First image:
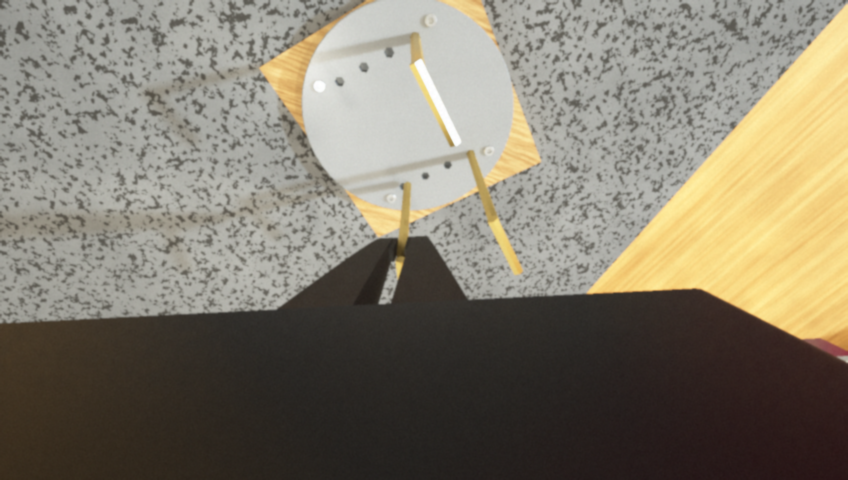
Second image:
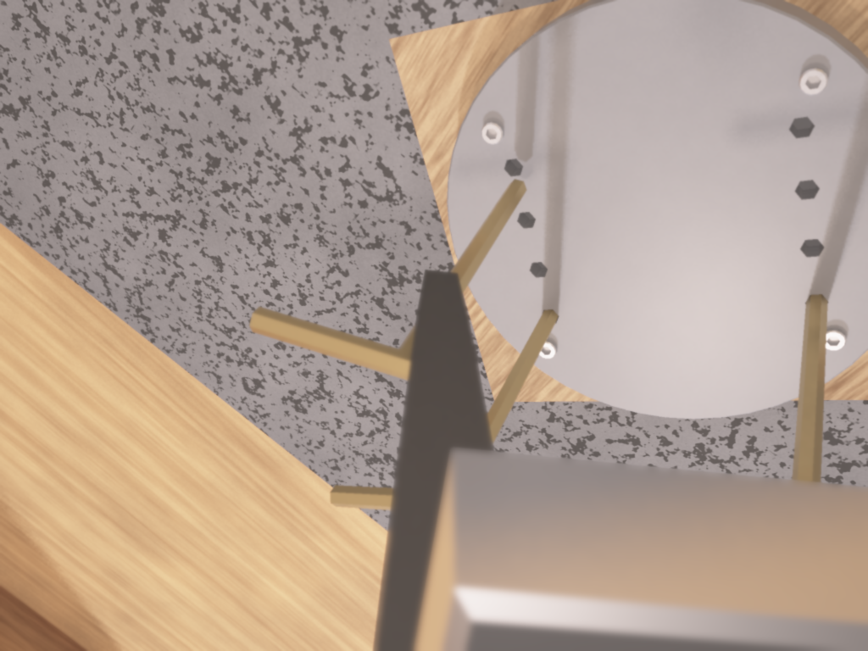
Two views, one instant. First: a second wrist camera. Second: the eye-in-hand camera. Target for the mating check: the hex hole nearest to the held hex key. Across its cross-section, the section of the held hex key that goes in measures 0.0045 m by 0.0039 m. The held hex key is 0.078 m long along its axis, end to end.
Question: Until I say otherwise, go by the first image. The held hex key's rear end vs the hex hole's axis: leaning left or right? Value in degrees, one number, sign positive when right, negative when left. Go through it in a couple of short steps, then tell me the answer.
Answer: Tip at (407, 184)
50 mm back along its center line: (404, 230)
If it were straight, that would be at (407, 235)
The difference has a component of 3.6 px left
At about 2.29 px/mm, that's 3.6 / 2.29 = 1.6 mm
Its rear end leans asin(1.6 / 50) = 2° that way, so its tip points right
=> -2

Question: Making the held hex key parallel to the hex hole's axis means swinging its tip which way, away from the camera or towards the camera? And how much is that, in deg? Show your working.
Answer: Tip at (407, 184)
50 mm back along its center line: (404, 230)
If it were straight, that would be at (407, 235)
The difference has a component of 4.7 px towards the camera
At about 1.93 px/mm, that's 4.7 / 1.93 = 2.4 mm
Its rear end leans asin(2.4 / 50) = 3° that way, so its tip points away from the camera
=> towards, 3 degrees

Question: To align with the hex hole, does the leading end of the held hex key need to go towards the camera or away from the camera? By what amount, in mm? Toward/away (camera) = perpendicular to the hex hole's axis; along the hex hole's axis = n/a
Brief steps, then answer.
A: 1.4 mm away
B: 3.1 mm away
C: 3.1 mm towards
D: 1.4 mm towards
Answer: The first image: tip at (407, 184), hex hole at (403, 186)
The second image: tip at (518, 187), hex hole at (513, 167)
Let g be the gap along the axis, d the offset away from the first image's camera, and s the offset to the right in the first image
s ≈ 2.3 mm
In the first image it looks -1.0 mm out along the axis: 0.44 g + 0.9 d - 0.01 s = -1.0
In the second image it looks 3.7 mm across the axis (right is positive): -0.93 d + 0.36 s = 3.7
Solving: g = 4.1 mm, d = -3.1 mm
=> B

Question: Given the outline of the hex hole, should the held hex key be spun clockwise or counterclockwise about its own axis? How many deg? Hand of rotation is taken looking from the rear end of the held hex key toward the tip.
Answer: counterclockwise, 24 degrees
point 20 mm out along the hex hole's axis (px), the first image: (403, 204)
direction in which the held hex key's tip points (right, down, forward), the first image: [0.00, -0.51, 0.86]
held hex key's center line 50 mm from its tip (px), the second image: (452, 288)
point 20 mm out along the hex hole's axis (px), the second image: (485, 201)
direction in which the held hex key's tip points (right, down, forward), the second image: [0.32, -0.51, 0.80]
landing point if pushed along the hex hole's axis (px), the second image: (522, 180)
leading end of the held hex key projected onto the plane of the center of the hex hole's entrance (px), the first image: (407, 181)

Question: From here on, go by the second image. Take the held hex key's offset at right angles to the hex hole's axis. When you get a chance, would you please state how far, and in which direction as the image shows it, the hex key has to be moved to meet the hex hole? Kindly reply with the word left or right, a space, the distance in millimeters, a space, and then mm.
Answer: left 2.5 mm
